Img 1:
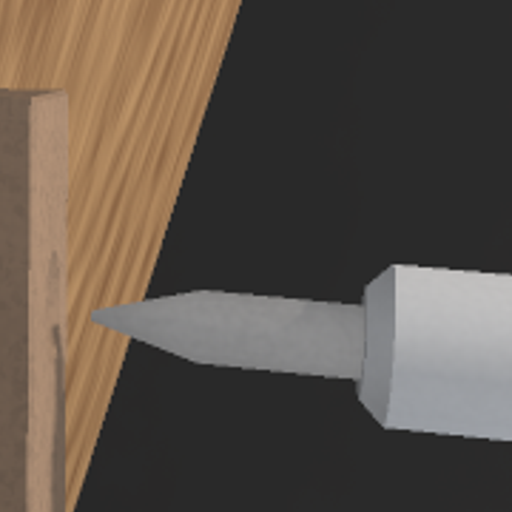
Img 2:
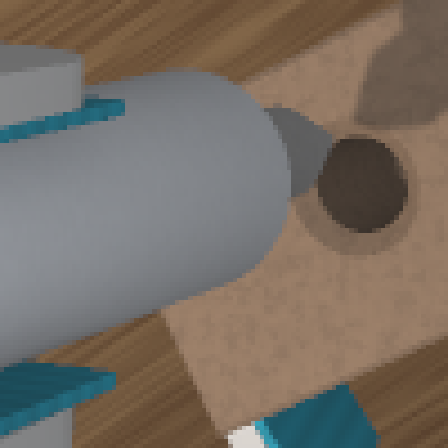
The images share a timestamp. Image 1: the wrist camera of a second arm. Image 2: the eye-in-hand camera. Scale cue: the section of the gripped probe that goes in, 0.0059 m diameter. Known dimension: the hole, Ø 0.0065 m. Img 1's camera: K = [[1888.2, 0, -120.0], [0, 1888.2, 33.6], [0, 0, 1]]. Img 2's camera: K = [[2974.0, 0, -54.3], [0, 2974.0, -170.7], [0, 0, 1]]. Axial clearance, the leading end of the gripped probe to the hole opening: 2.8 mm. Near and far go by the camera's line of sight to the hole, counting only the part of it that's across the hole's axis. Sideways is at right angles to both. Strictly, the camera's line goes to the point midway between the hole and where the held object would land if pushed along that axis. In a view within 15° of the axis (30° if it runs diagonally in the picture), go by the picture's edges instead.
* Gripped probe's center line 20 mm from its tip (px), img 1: (339, 340)
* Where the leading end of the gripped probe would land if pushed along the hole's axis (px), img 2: (343, 133)
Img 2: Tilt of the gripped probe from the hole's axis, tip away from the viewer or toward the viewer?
Away
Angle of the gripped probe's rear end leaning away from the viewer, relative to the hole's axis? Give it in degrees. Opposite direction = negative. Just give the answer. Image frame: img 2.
-3
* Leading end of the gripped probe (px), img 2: (327, 139)
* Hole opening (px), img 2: (353, 187)
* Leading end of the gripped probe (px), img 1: (91, 315)
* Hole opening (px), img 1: (53, 307)
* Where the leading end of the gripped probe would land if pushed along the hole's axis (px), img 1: (58, 314)
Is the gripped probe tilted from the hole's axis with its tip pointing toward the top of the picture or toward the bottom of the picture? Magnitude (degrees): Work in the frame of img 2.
1° down
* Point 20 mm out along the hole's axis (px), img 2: (227, 239)
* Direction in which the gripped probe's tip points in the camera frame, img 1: [-0.98, -0.07, 0.20]
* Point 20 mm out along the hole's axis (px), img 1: (305, 317)
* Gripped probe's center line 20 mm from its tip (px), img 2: (211, 172)
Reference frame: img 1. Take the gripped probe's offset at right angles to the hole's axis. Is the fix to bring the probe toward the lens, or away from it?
Toward the lens, 3.6 mm.
